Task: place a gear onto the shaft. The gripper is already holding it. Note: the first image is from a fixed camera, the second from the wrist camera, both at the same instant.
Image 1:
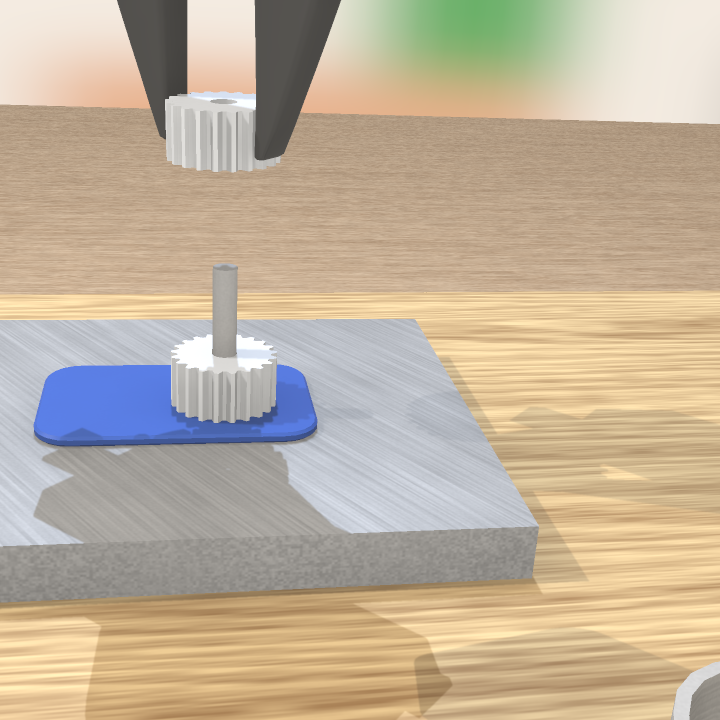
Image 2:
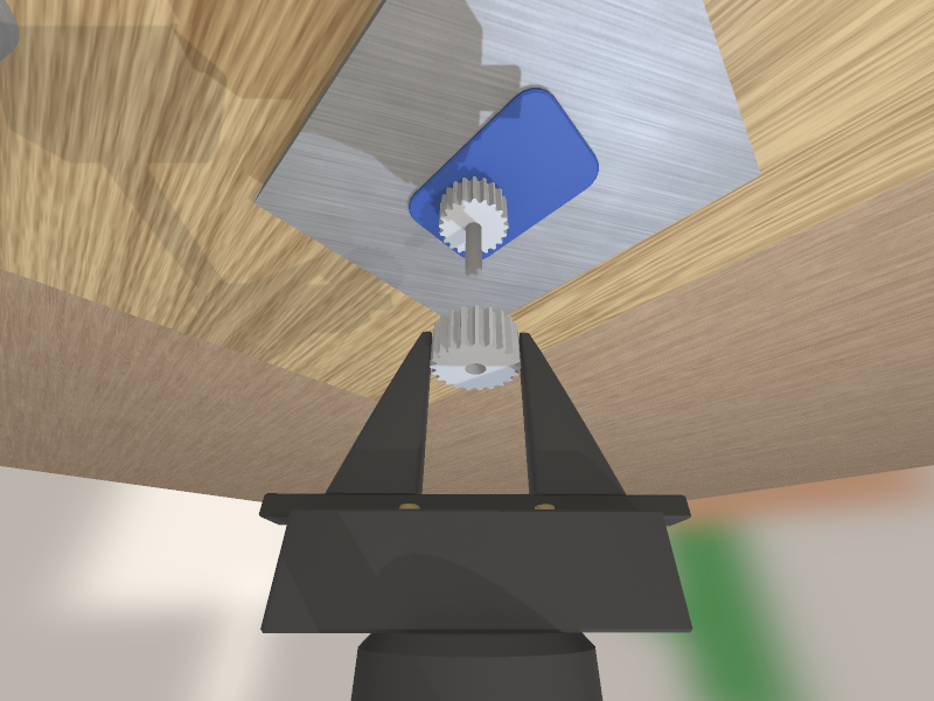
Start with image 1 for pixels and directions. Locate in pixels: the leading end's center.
(224,158)
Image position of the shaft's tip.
(225,267)
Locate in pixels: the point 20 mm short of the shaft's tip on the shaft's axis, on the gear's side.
(226,200)
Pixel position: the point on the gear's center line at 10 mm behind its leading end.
(223,122)
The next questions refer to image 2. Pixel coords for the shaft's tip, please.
(473,272)
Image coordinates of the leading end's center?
(475,333)
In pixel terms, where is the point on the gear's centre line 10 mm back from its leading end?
(475,355)
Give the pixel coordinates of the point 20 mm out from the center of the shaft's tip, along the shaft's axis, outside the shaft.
(473,308)
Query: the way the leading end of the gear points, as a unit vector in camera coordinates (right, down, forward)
[0.00, -0.83, 0.56]
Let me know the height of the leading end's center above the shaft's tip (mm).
32.1
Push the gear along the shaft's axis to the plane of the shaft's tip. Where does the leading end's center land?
(475,271)
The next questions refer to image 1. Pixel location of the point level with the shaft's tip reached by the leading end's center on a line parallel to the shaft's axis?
(223,266)
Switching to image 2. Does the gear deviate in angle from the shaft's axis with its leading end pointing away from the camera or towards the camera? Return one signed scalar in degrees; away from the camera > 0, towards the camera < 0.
1.4
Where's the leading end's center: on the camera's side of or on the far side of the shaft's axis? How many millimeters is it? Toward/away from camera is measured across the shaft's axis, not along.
0.4 mm to the camera's side
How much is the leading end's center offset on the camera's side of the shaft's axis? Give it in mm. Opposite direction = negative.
0.4
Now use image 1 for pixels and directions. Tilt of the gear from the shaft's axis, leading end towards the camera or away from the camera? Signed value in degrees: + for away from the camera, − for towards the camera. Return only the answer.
1.2
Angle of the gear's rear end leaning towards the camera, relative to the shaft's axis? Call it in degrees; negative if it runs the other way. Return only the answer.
1.2
